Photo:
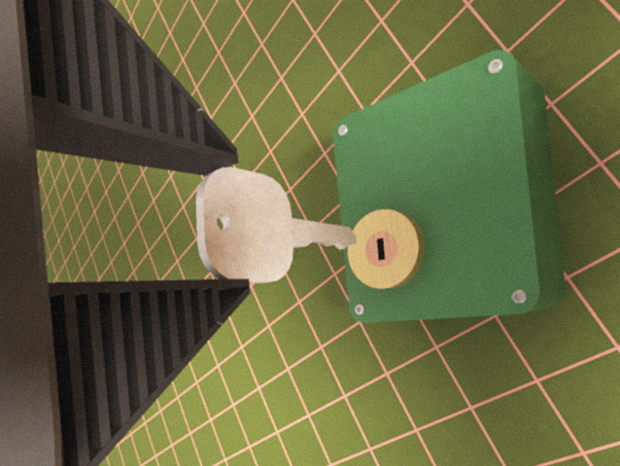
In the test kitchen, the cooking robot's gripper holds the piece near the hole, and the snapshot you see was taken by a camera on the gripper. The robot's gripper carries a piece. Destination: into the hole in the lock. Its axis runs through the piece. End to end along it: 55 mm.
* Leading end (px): (353, 241)
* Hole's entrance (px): (380, 249)
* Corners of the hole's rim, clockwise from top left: (376, 238), (383, 237), (385, 259), (378, 260)
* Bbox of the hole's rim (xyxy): [376, 237, 385, 260]
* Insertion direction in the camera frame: [0.71, -0.04, 0.70]
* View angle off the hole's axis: 30°
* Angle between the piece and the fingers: 9°
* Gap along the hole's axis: 34.1 mm
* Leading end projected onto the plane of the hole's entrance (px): (407, 245)
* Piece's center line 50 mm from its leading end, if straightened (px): (230, 229)
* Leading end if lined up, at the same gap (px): (325, 245)

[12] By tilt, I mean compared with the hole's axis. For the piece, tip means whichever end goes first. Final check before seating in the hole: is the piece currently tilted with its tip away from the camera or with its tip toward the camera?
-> It is tilted with its tip 6° toward the camera.

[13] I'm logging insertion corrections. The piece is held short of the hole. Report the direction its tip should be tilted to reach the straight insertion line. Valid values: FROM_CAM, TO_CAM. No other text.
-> FROM_CAM

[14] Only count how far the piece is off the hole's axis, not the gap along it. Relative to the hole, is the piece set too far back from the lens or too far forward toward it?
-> Too far forward toward the lens, 10.4 mm.

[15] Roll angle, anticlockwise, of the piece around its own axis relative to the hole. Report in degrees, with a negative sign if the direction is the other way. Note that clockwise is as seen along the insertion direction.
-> -1

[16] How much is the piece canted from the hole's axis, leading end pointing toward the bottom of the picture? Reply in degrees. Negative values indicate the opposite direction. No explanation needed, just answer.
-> 1

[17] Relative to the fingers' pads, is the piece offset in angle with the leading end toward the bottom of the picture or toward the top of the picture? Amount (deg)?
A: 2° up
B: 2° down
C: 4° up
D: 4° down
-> D
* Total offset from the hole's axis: 10.6 mm
